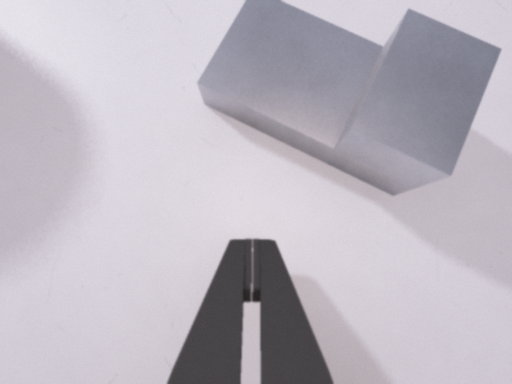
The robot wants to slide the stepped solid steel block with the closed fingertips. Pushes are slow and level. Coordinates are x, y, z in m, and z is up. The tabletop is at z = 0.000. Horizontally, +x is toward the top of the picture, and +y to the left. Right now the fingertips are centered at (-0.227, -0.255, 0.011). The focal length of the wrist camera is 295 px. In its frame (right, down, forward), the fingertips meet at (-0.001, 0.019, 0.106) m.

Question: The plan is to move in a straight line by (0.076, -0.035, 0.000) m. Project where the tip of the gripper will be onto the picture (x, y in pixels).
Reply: (339, 54)

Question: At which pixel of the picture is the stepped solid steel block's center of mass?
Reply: (345, 95)

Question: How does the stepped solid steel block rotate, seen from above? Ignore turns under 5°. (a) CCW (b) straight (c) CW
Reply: c
